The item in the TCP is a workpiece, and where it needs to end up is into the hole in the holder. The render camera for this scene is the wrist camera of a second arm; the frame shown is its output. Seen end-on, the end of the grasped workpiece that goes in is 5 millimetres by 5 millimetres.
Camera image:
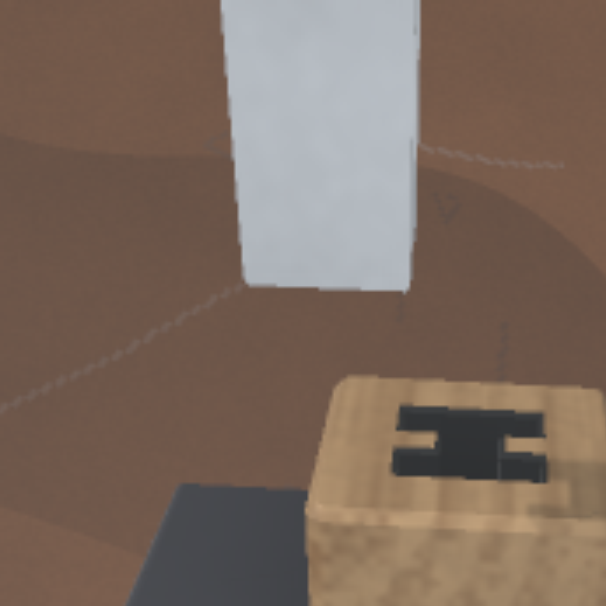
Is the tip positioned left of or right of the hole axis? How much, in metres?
0.0048 m left

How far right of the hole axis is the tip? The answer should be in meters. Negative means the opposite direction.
-0.0048

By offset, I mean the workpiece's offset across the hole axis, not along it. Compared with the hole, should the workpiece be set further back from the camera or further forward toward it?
Further back

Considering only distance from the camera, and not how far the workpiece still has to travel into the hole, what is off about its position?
It is too close to the camera

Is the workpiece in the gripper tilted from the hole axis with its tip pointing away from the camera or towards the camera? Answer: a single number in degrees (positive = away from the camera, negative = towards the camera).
2
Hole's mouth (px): (470, 442)
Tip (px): (334, 258)
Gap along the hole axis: 0.0075 m
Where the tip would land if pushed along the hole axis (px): (339, 473)
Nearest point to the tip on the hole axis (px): (483, 234)
